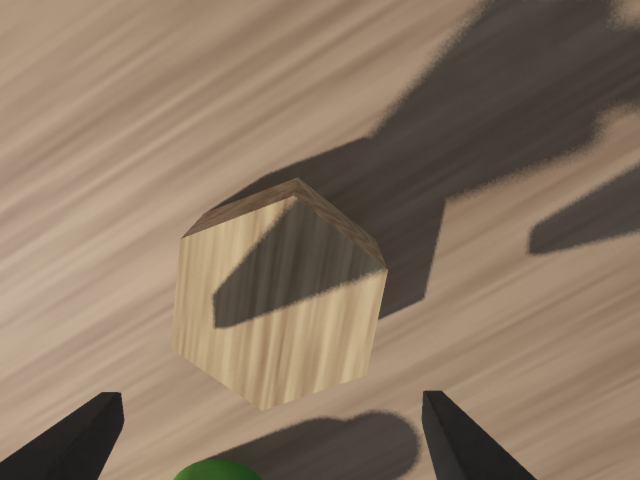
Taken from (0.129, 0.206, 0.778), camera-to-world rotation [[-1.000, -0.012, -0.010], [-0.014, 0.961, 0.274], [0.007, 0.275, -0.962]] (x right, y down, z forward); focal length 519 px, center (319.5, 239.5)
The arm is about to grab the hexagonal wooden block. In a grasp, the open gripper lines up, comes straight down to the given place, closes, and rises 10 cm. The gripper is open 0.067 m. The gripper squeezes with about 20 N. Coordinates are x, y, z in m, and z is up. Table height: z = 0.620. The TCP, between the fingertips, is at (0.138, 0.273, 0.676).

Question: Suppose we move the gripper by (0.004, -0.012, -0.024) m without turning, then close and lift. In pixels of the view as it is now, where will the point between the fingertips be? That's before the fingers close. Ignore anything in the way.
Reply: (265, 312)

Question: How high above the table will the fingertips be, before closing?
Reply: 0.032 m

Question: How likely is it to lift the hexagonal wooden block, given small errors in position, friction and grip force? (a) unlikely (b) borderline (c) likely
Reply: a

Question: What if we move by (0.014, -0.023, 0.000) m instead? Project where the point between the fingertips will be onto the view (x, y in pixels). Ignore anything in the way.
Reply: (203, 311)

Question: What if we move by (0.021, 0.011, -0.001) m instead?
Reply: (183, 447)

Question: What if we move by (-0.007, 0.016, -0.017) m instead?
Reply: (305, 423)
